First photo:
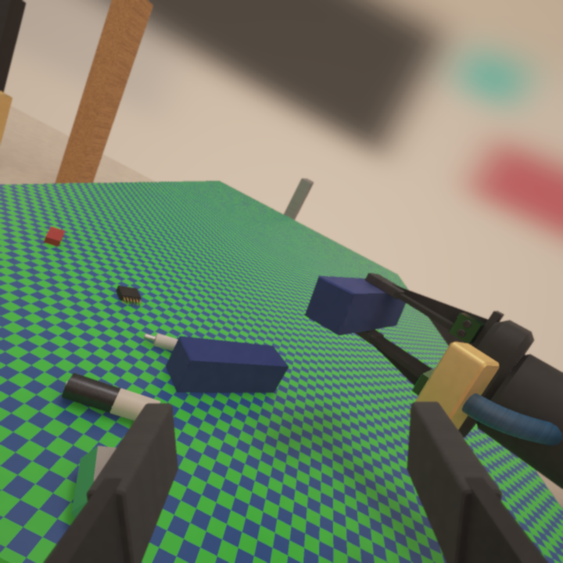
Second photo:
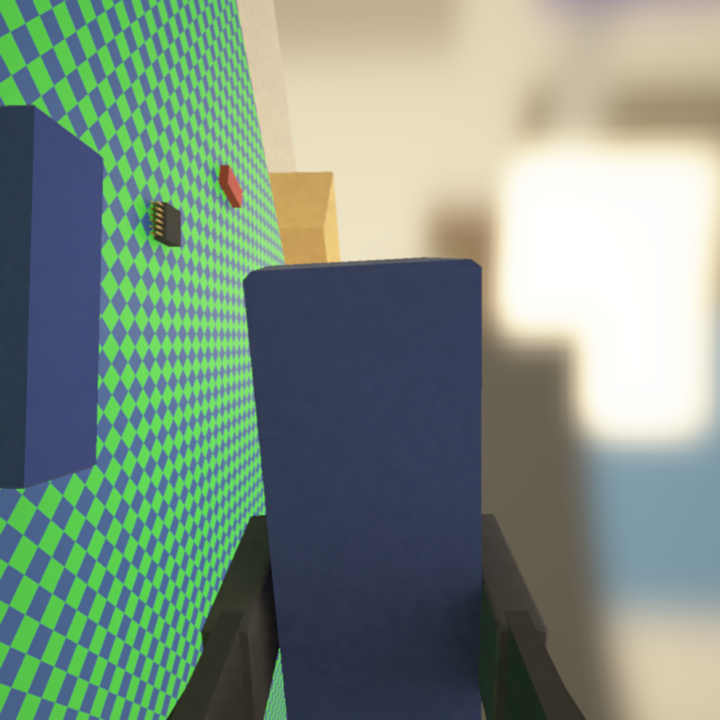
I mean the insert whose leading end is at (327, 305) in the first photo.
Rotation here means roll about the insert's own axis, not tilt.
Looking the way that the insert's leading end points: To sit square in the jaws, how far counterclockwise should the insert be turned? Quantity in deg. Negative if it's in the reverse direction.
+6
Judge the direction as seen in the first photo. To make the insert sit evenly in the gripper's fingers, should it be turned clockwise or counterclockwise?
clockwise
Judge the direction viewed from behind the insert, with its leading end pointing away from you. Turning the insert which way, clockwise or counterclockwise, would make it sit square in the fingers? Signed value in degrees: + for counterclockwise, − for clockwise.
+6
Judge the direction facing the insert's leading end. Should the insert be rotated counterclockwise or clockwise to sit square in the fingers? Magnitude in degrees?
6° clockwise
